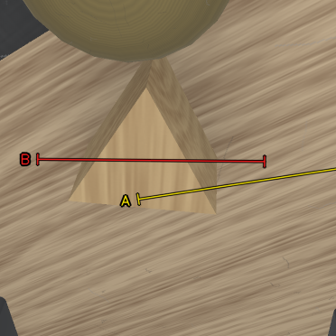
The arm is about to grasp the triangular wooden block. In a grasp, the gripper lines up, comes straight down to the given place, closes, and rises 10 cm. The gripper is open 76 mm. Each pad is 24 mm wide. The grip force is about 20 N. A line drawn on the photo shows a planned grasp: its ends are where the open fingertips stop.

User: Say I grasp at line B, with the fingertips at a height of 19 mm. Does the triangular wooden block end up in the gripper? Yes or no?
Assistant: Yes
